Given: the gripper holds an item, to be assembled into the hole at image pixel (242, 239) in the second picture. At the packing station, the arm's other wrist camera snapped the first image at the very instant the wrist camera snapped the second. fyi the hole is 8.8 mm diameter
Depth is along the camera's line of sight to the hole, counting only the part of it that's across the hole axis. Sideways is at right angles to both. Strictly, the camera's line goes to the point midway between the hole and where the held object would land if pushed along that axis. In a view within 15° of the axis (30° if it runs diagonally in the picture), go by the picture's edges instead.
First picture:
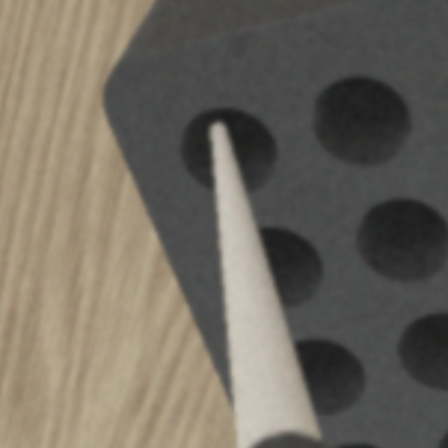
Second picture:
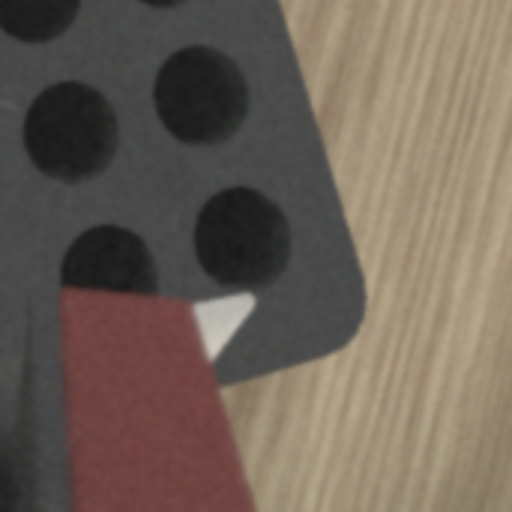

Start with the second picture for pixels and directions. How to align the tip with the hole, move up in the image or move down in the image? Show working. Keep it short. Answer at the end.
Tip at (248, 300), hole at (242, 239)
Gap along the axis ≈ 4.1 mm
Pushed straight in, it lands at (240, 294)
Its miss has a component of 54.7 px down in the image
Scale that way ≈ 12.51 px/mm
Offset = 54.7 / 12.51 = 4.4 mm
So: up

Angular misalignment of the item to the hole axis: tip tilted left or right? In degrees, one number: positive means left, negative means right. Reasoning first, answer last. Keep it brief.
Tip at (248, 300)
50 mm back along its center line: (129, 376)
If it were straight, that would be at (395, 422)
The difference has a component of 257.4 px left
At about 16.86 px/mm, that's 257.4 / 16.86 = 15.3 mm
Its rear end leans asin(15.3 / 50) = 18° that way, so its tip points right
So: -18

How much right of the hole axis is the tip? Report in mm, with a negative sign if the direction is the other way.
-0.4

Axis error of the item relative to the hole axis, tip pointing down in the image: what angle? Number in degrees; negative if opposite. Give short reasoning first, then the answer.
Tip at (248, 300)
50 mm back along its center line: (129, 376)
If it were straight, that would be at (395, 422)
The difference has a component of 38.5 px up in the image
At about 19.06 px/mm, that's 38.5 / 19.06 = 2.0 mm
Its rear end leans asin(2.0 / 50) = 2° that way, so its tip points down in the image
So: 2
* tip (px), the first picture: (218, 130)
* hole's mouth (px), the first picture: (229, 152)
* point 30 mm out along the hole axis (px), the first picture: (139, 354)
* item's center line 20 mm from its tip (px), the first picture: (244, 261)
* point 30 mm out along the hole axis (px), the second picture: (312, 284)
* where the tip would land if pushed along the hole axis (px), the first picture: (229, 107)

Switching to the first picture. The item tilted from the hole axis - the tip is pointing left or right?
left

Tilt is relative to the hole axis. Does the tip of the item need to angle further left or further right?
Further right
